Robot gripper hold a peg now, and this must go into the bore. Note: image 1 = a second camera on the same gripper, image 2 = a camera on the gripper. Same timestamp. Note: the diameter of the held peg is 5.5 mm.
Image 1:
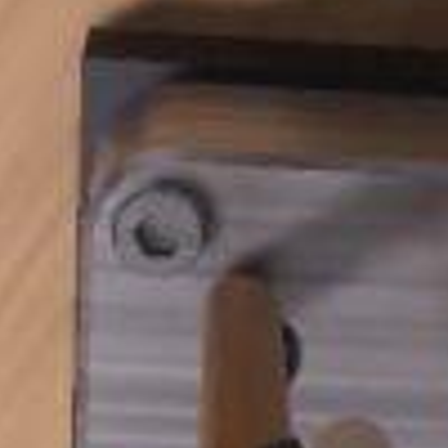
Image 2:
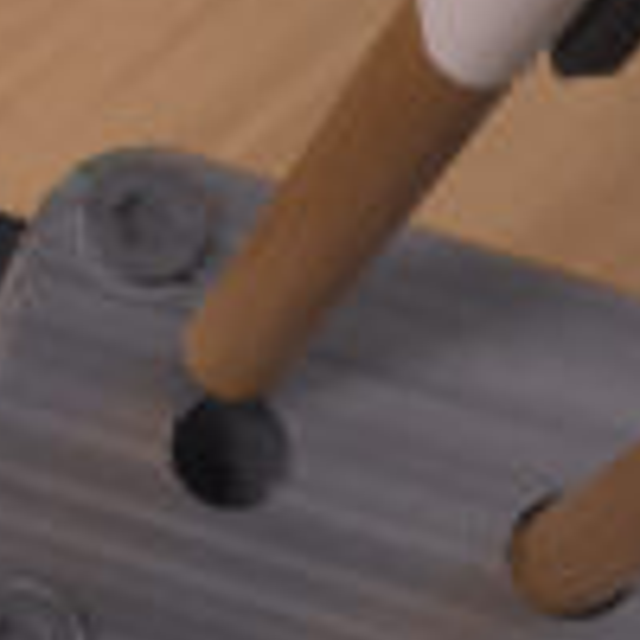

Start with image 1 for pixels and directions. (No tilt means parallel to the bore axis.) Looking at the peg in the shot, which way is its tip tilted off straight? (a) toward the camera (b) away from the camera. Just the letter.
b
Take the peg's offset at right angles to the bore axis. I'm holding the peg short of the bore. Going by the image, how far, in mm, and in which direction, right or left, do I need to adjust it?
1 mm, right
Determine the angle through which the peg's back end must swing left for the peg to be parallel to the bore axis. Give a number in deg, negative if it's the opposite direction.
0.2
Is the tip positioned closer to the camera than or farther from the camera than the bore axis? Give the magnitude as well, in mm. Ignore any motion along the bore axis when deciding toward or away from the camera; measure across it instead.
Closer, 4 mm
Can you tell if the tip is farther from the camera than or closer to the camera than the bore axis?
Closer
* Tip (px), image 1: (241, 312)
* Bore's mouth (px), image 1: (258, 356)
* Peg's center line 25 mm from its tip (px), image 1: (245, 424)
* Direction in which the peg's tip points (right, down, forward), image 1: [-0.04, -0.39, 0.92]
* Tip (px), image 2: (238, 349)
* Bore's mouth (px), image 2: (232, 448)
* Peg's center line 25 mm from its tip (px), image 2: (390, 136)
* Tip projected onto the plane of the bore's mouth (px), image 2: (226, 363)
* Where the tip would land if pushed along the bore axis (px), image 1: (240, 300)
